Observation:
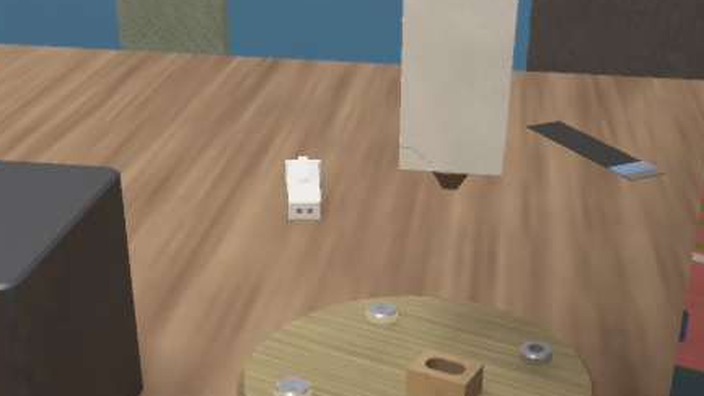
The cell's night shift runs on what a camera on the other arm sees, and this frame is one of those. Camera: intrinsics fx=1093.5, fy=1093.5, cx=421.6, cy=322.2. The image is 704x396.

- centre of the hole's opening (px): (445, 366)
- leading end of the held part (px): (449, 187)
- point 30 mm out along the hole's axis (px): (454, 170)
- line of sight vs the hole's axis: 59°
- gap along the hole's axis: 20 mm
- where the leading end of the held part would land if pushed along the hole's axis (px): (444, 306)
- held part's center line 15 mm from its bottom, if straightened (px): (454, 89)
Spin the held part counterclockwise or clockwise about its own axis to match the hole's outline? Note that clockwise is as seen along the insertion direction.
clockwise
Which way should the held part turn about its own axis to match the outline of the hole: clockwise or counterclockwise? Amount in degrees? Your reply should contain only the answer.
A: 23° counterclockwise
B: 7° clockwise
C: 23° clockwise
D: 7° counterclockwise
C
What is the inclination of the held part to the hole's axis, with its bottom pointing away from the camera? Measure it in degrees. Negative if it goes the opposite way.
8
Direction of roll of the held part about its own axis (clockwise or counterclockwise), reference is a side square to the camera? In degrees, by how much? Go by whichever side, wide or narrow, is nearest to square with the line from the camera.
1° clockwise
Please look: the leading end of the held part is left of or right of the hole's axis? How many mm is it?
1 mm left
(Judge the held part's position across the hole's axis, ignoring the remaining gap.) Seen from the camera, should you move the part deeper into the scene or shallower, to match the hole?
Shallower
